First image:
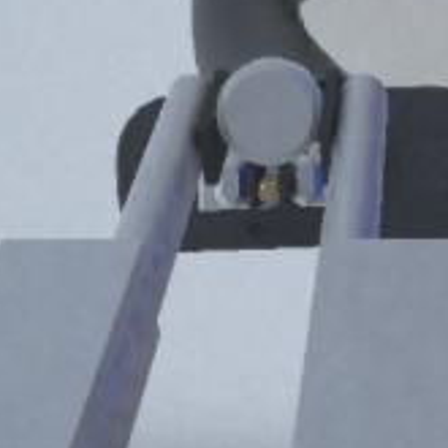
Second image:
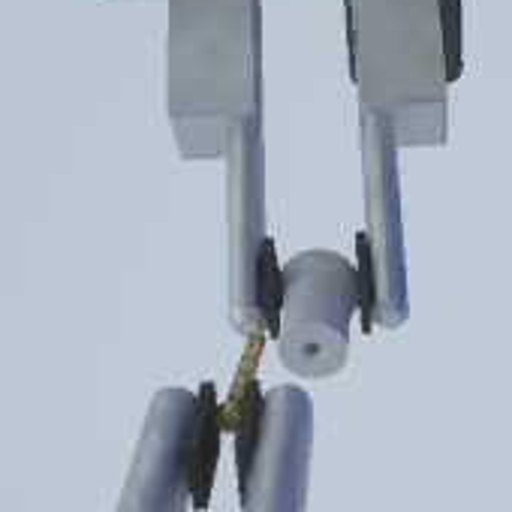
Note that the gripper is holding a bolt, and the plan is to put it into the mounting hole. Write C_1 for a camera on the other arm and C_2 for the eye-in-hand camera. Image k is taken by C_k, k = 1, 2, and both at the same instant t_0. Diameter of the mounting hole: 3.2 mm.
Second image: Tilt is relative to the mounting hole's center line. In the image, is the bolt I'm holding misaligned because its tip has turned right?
Yes

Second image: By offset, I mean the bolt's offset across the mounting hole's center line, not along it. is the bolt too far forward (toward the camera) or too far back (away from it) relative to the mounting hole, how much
too far forward, 19.7 mm

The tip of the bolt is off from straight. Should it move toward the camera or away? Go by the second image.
toward

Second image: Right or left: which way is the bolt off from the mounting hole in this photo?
It's off to the left.

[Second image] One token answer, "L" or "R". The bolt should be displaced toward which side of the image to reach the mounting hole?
R

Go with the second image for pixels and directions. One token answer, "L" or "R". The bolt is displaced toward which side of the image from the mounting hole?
L
